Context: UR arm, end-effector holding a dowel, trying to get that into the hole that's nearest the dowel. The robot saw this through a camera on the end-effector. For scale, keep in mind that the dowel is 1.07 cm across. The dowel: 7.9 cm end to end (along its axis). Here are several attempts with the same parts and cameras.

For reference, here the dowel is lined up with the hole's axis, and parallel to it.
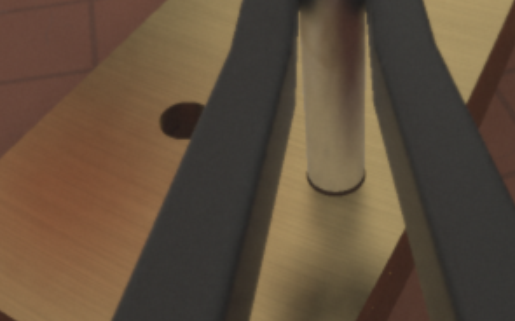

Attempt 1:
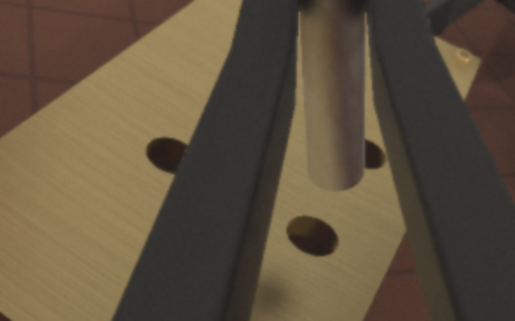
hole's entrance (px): (312, 235)
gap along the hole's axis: 18.9 mm

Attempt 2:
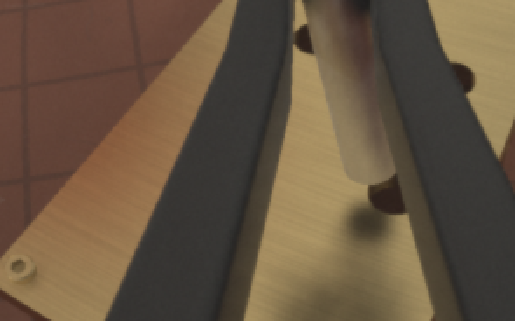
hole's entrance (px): (395, 191)
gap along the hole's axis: 9.6 mm

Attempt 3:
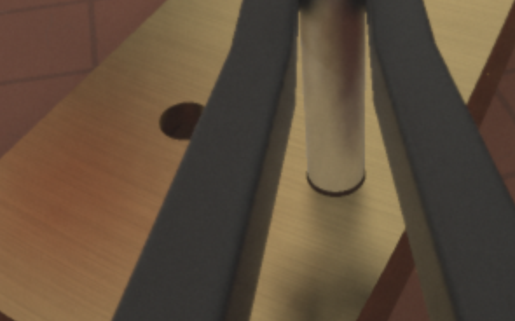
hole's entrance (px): (336, 174)
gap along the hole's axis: 0.2 mm

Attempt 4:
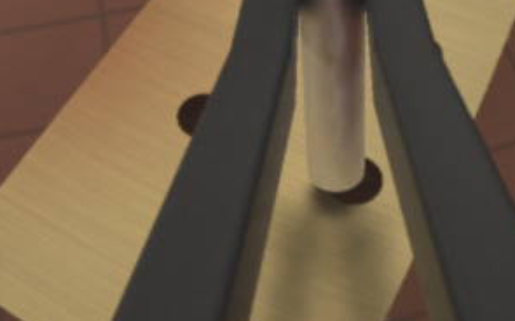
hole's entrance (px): (354, 179)
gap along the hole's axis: 4.4 mm

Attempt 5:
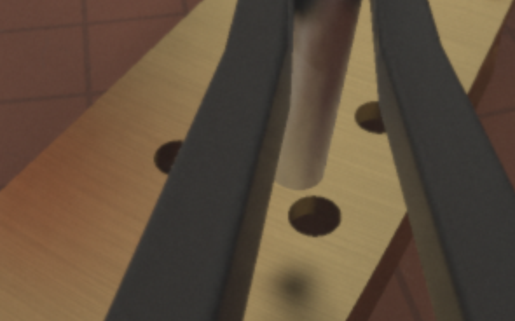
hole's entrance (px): (314, 215)
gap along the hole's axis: 19.6 mm

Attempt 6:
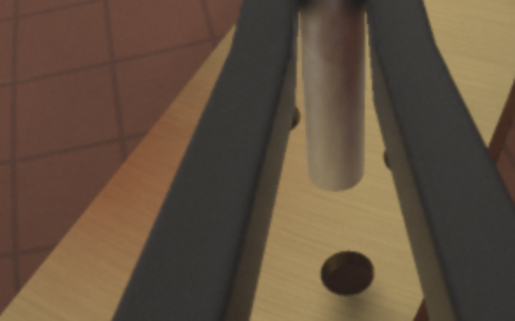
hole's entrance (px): (347, 273)
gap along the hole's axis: 26.0 mm

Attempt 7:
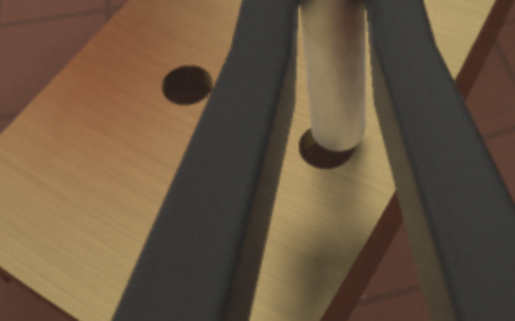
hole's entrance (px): (326, 146)
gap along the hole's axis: 2.2 mm
